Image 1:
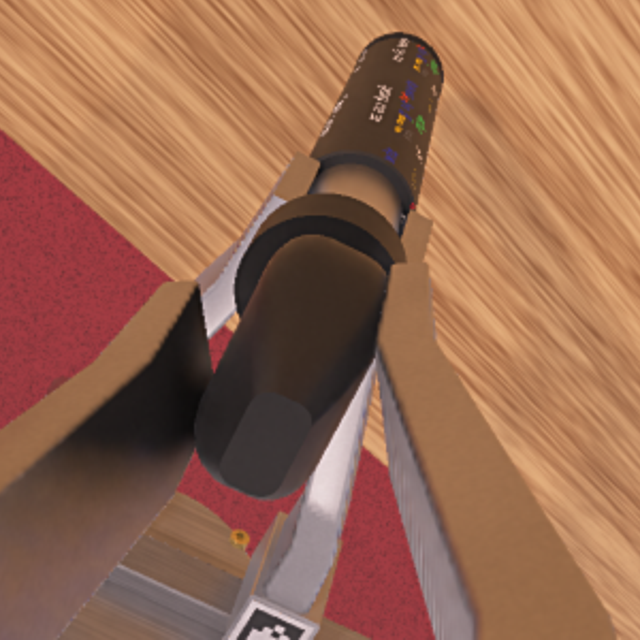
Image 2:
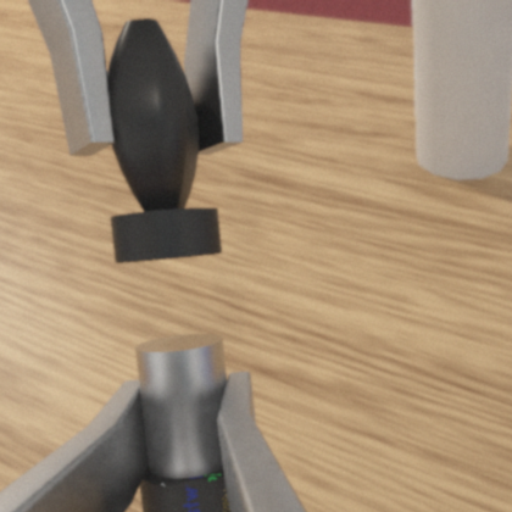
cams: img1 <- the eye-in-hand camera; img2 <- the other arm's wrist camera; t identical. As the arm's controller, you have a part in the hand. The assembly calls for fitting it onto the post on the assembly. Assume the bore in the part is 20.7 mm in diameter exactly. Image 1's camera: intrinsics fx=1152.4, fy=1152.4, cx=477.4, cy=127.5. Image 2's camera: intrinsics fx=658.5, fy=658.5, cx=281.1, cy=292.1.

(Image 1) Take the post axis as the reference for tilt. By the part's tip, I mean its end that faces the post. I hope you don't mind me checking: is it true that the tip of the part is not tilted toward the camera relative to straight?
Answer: Yes
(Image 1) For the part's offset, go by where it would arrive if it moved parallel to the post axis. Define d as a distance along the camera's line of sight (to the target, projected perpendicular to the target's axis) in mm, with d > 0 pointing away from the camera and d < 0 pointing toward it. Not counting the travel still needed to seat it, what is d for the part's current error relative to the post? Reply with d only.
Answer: -9
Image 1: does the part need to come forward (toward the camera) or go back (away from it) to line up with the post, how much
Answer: back, 9 mm
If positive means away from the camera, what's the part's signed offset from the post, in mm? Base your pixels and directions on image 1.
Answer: -9 mm
